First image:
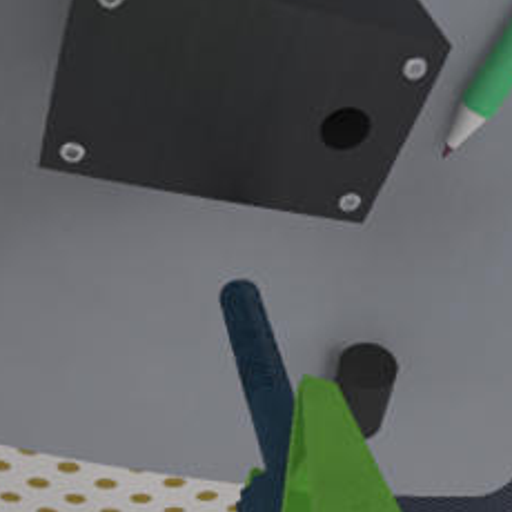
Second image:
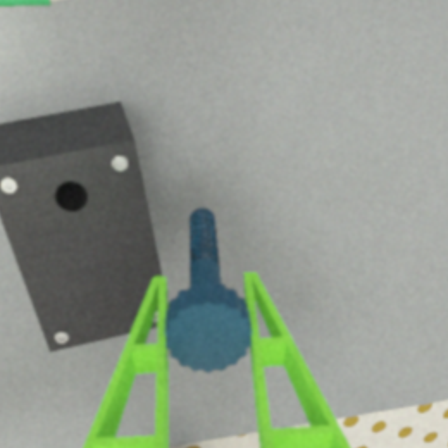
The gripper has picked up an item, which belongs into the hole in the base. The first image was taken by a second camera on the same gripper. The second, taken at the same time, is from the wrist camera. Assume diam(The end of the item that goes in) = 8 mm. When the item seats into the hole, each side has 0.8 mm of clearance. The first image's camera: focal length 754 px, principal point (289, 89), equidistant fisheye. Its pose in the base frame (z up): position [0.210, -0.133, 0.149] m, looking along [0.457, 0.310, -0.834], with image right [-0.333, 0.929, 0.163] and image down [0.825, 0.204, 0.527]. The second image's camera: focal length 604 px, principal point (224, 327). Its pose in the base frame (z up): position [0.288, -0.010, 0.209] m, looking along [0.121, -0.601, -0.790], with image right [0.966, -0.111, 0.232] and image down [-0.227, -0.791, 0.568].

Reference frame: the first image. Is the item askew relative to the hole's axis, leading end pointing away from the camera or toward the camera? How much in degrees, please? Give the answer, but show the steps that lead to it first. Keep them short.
If it were straight, the item would be seen about 48° from end-on
It's seen about 39° from end-on
Its tail end leans 48 - 39 = 9° toward the camera, so its leading end points away from the camera
=> 9° away
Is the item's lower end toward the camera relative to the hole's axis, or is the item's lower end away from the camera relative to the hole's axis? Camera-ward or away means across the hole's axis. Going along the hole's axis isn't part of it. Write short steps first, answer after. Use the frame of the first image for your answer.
The first image: leading end at (238, 294), hole at (345, 129)
The second image: leading end at (202, 219), hole at (71, 196)
Let g be the gap along the axis, d the offset away from the first image's camera, and s the offset to the right in the first image
s ≈ -26.9 mm
In the first image it looks 22.5 mm out along the axis: 0.61 g + 0.78 d + 0.13 s = 22.5
In the second image it looks 7.6 mm out along the axis: 0.39 g - 0.6 d - 0.7 s = 7.6
Solving: g = 10.2 mm, d = 25.3 mm
=> away
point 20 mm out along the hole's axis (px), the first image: (372, 199)
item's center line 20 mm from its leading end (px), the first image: (259, 362)
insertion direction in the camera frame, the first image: [-0.16, -0.53, 0.83]
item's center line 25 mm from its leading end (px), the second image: (204, 262)
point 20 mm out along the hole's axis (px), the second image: (73, 226)
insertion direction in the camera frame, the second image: [-0.23, -0.57, 0.79]
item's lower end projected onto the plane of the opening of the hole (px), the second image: (195, 205)
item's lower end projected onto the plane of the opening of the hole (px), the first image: (233, 258)
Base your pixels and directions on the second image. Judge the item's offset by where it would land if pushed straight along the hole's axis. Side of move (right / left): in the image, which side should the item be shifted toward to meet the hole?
Left
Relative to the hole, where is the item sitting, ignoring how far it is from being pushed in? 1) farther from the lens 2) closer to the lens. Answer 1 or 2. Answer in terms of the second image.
1
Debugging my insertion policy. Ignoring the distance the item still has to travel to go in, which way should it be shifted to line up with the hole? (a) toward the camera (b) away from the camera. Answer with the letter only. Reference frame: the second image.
a
